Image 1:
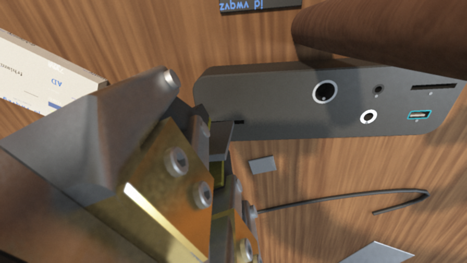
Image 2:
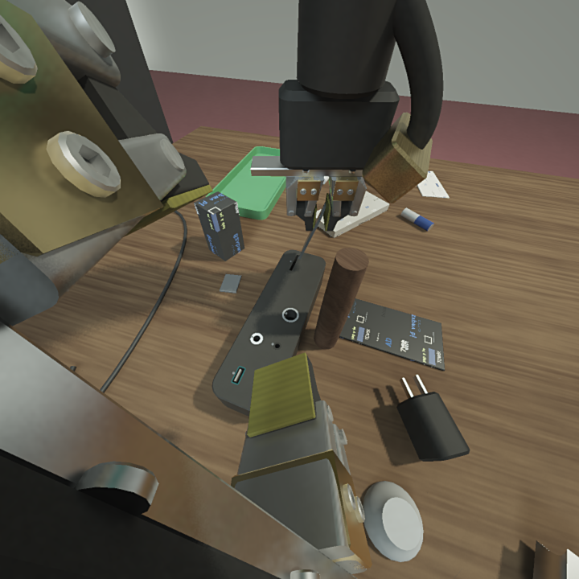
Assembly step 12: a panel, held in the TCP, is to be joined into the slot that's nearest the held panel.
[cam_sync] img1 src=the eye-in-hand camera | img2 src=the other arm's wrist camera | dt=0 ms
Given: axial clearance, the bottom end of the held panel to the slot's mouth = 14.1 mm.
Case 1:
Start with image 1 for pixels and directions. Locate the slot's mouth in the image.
(226, 122)

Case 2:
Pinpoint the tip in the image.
(214, 124)

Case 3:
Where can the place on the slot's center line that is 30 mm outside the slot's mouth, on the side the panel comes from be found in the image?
(222, 146)

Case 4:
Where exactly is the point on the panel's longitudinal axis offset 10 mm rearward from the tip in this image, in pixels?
(211, 127)

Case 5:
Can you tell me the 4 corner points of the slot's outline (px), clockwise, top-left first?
(208, 121), (244, 120), (244, 123), (208, 125)

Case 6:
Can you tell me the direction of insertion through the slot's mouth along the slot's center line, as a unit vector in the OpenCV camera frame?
[0.03, -0.50, 0.86]

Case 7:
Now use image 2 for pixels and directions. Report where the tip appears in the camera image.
(302, 251)

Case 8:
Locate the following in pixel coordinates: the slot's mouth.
(294, 262)

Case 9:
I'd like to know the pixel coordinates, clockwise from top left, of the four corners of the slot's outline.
(296, 254), (299, 255), (291, 270), (289, 270)

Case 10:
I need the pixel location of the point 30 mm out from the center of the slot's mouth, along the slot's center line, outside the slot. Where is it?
(295, 241)

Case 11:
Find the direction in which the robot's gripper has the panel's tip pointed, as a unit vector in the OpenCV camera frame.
[-0.29, 0.52, 0.81]

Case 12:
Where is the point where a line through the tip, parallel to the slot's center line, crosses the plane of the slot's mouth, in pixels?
(301, 260)

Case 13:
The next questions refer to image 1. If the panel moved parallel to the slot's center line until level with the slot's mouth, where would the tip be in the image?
(216, 114)

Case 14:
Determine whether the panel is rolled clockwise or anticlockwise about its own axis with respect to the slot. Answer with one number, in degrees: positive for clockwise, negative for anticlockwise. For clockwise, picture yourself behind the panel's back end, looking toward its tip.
-3

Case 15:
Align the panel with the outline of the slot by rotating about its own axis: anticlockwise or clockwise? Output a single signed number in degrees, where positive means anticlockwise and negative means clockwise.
-3

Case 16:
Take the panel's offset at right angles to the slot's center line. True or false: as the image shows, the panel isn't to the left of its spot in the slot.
False

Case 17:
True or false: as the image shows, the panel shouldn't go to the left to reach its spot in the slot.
True

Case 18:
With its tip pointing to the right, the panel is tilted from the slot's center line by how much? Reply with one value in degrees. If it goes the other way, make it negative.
5

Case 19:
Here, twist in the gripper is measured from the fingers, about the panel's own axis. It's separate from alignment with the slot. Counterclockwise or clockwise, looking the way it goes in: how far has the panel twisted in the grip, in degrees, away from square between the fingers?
clockwise, 18 degrees

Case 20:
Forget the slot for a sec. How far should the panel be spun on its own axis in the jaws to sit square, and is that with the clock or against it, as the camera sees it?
18 degrees against the clock

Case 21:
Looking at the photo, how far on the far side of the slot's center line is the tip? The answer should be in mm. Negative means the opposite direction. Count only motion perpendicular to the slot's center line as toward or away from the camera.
-4.6

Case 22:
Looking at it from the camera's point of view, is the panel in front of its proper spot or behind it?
front

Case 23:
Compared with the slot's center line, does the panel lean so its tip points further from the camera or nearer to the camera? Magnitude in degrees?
15° further

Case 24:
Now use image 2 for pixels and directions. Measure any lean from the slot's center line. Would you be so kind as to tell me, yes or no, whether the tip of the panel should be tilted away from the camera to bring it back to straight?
No

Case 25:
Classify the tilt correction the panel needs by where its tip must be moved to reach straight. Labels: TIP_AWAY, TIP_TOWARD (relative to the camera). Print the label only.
TIP_TOWARD
